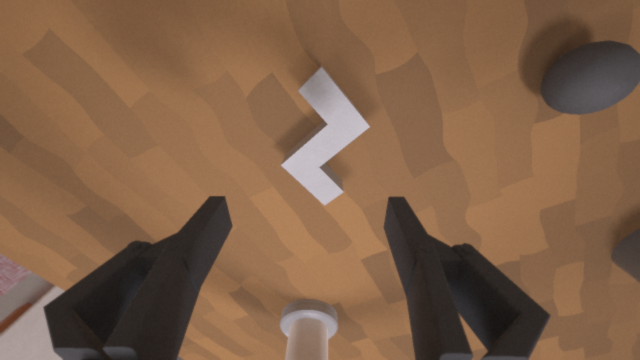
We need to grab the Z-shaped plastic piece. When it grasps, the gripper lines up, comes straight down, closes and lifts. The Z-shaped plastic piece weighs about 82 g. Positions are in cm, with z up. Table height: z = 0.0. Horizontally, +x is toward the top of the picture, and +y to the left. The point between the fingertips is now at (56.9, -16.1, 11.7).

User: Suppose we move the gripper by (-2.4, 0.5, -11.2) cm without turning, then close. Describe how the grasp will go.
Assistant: It's held firmly, and lifts cleanly.

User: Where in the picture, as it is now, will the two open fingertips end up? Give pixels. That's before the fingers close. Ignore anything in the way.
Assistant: (267, 162) and (352, 162)

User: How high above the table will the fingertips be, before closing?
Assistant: 0.5 cm

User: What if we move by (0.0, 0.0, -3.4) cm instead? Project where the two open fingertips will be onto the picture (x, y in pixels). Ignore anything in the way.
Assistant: (247, 180) and (374, 181)

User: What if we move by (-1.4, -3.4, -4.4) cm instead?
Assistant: (299, 191) and (416, 191)

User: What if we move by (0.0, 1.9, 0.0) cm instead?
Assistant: (195, 211) and (351, 212)

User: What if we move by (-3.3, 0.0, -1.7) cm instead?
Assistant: (247, 235) and (373, 236)
